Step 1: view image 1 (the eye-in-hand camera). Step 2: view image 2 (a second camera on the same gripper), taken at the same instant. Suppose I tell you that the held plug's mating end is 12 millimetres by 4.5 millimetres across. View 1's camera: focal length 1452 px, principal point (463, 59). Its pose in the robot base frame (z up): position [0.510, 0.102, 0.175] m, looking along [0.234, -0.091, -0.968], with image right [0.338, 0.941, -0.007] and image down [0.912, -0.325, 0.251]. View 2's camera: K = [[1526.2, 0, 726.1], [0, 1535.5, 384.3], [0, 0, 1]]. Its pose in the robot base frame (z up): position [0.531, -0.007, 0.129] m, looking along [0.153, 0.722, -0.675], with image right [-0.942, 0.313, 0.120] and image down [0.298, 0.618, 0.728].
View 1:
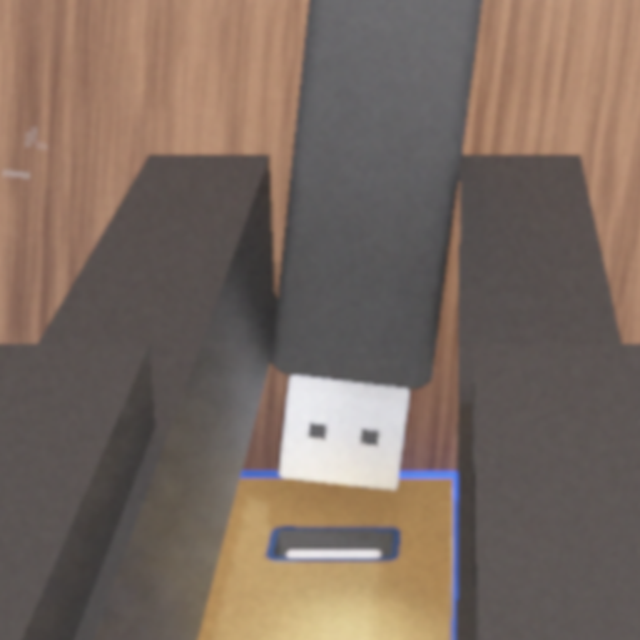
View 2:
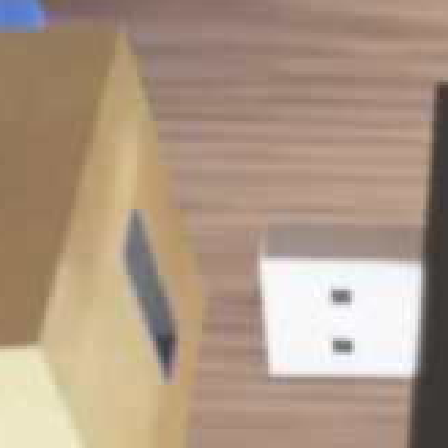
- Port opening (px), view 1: (334, 543)
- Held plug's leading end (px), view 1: (339, 473)
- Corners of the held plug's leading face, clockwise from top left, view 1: (284, 455), (398, 468), (396, 491), (278, 478)
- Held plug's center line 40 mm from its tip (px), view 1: (383, 102)
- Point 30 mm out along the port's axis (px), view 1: (327, 277)
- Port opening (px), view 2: (151, 297)
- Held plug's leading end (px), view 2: (266, 299)
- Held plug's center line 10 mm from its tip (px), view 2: (400, 302)
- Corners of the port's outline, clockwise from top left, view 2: (134, 214), (174, 333), (167, 376), (125, 258)
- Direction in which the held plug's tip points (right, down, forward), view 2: [-0.98, -0.01, -0.20]
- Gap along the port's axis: 8 mm
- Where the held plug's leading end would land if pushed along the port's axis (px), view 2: (153, 306)
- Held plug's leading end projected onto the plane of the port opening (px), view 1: (341, 544)
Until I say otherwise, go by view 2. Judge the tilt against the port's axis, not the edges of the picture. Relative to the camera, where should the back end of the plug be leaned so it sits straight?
Toward the camera
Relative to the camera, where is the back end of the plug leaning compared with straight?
Away from the camera
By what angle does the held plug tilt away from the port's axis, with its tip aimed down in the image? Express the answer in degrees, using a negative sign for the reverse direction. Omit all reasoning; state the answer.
-5
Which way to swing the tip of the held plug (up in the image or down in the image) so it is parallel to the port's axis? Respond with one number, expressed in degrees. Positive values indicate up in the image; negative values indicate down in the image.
-5
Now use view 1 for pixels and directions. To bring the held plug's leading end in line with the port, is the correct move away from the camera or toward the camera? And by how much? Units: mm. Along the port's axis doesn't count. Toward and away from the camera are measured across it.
0 mm
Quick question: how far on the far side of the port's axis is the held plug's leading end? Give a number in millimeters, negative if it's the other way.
0
